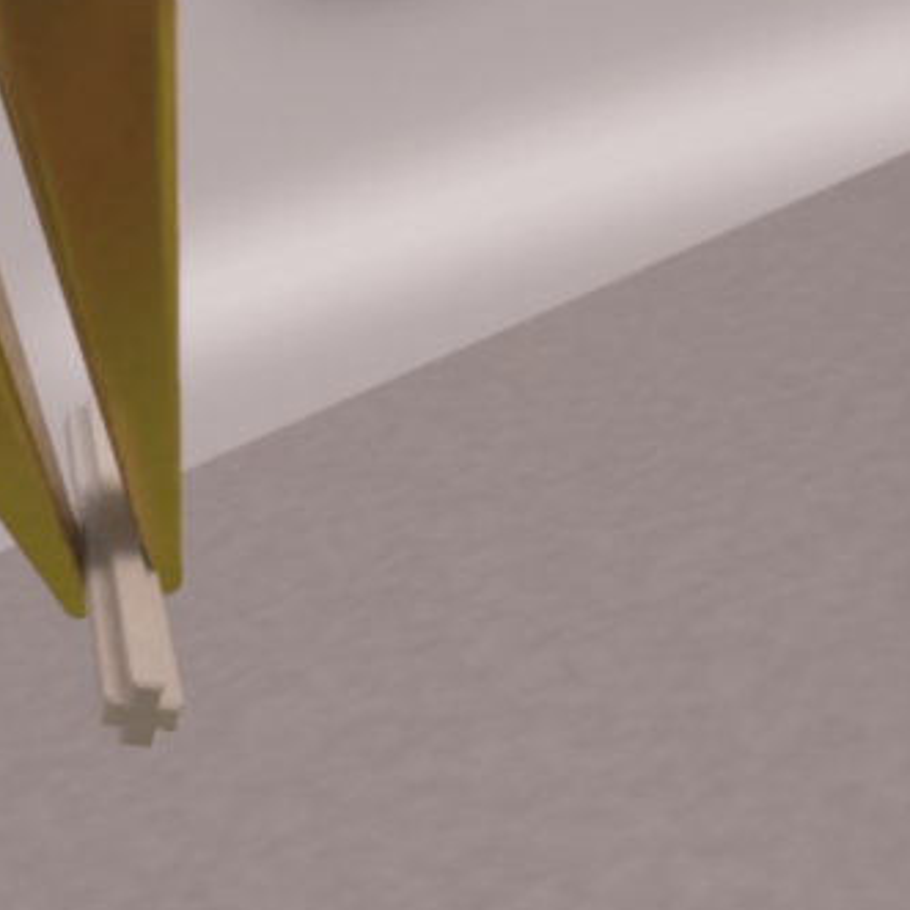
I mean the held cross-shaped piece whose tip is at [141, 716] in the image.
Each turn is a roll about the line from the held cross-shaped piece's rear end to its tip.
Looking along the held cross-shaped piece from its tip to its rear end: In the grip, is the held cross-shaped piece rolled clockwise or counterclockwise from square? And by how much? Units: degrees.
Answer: clockwise, 26°
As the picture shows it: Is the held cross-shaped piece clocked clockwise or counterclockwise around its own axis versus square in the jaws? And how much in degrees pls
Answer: clockwise, 26°
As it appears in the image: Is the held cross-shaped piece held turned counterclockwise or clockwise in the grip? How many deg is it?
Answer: clockwise, 26°
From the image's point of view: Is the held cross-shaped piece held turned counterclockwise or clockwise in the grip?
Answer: clockwise
